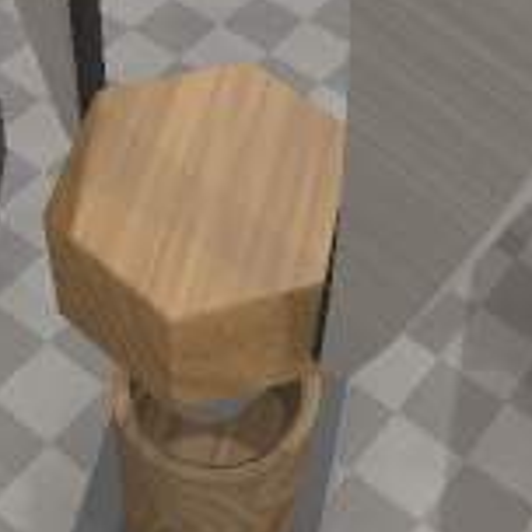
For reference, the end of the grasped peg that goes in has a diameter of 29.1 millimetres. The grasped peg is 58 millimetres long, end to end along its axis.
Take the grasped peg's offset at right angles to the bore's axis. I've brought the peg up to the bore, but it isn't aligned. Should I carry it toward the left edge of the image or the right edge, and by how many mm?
The right edge, 2 mm
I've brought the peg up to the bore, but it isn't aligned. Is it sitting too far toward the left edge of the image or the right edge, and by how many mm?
The left edge, 2 mm
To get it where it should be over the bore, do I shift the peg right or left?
right
